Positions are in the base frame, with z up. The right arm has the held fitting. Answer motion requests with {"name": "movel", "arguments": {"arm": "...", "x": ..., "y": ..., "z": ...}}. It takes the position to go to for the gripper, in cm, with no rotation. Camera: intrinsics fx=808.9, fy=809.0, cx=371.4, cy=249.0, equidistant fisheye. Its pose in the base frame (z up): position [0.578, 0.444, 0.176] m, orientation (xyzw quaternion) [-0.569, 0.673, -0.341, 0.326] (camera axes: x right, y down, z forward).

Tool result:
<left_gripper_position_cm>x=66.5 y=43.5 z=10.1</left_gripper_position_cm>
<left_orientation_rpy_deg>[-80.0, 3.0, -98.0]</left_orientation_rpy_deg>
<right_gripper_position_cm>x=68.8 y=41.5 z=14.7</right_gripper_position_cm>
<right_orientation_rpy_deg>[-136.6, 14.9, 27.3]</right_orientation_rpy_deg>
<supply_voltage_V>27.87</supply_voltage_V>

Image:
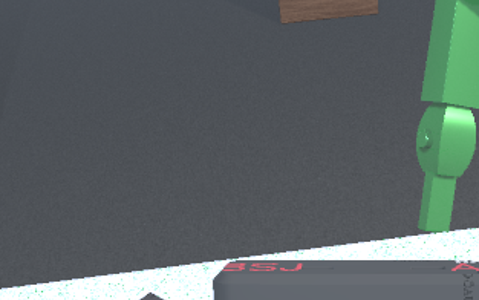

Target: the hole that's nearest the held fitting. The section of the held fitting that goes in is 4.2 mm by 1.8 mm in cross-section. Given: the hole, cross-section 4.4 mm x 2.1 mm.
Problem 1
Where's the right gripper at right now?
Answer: x=68.8 y=41.5 z=14.7

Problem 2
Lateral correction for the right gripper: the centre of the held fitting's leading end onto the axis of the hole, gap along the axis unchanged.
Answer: {"name": "movel", "arguments": {"arm": "right", "x": 68.5, "y": 41.6, "z": 14.8}}

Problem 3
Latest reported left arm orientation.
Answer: [-80.0, 3.0, -98.0]
